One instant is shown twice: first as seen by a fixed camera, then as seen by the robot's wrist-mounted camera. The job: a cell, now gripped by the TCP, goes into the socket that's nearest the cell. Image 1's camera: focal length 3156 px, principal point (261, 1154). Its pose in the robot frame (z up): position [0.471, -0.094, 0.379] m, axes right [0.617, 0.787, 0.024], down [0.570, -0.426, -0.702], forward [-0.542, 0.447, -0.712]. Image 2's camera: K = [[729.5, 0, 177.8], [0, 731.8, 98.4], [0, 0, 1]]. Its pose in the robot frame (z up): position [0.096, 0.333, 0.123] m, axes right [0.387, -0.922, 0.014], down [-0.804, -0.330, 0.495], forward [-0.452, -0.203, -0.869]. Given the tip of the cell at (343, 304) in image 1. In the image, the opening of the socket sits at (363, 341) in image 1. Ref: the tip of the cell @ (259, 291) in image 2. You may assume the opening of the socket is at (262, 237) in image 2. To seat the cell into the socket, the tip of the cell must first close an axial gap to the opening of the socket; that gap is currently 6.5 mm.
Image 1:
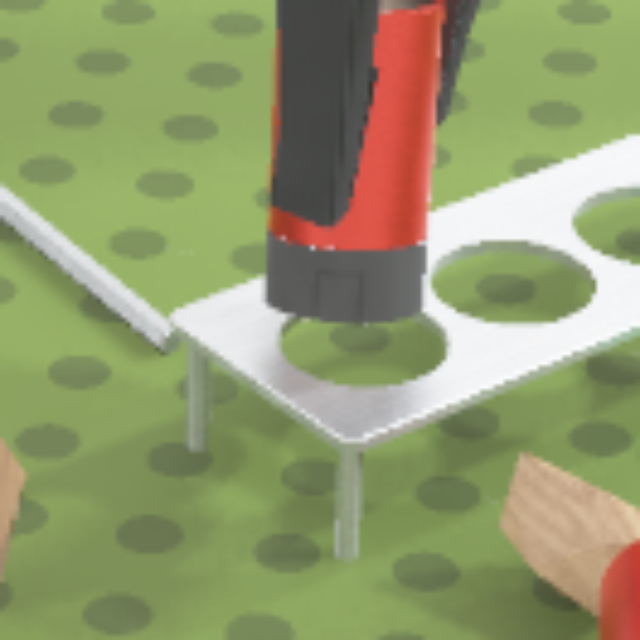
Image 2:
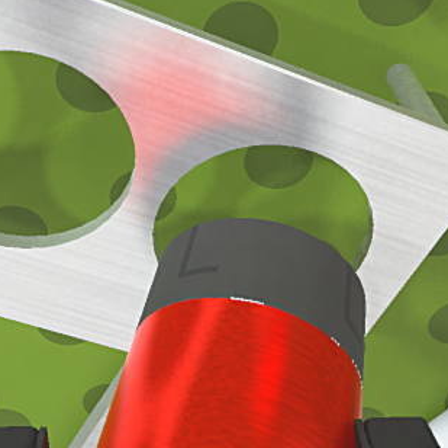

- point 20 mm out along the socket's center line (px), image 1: (368, 254)
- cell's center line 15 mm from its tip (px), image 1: (347, 231)
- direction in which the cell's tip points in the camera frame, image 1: [-0.04, 0.87, 0.49]
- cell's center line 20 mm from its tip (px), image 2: (237, 406)
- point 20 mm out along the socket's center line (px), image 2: (279, 332)
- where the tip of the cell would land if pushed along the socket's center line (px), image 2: (254, 263)
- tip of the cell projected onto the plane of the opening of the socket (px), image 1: (342, 331)
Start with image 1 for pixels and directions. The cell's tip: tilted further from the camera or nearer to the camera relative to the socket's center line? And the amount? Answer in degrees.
nearer, 16°
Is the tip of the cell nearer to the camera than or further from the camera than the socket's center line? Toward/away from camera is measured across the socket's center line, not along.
further
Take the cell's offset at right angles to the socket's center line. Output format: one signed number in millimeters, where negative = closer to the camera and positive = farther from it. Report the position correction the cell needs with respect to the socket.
-3.4
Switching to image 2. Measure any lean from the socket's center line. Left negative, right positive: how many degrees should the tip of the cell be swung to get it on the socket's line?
-15°
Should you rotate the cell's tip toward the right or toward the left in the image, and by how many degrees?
Toward the left, 15°
